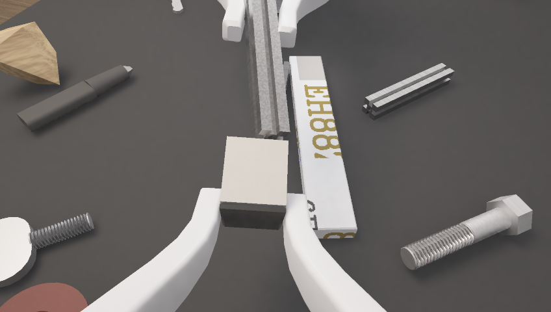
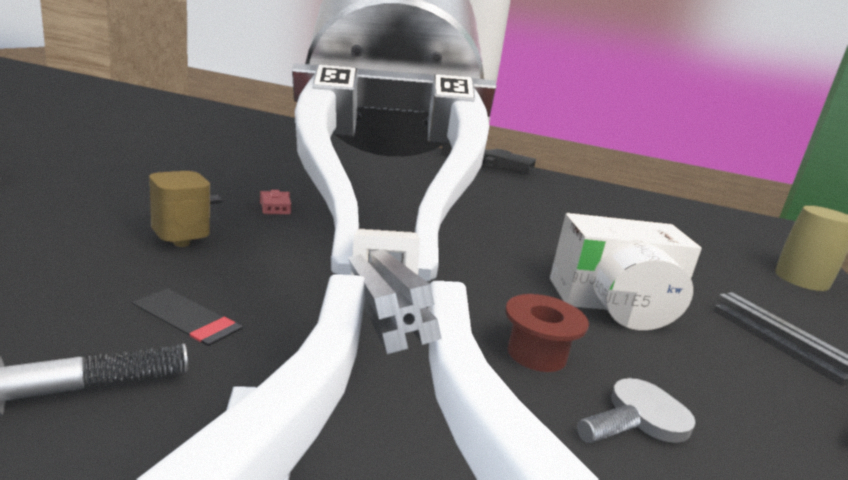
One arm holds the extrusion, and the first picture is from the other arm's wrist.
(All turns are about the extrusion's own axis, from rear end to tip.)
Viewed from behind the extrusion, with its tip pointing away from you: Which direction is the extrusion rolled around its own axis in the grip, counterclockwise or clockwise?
Counterclockwise

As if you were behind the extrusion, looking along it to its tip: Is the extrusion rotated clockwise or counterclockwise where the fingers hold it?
Counterclockwise

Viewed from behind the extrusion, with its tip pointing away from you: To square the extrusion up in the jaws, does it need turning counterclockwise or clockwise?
Clockwise

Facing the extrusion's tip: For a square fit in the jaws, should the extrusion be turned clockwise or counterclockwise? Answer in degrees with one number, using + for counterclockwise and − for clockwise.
16

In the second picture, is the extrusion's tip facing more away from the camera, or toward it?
Away
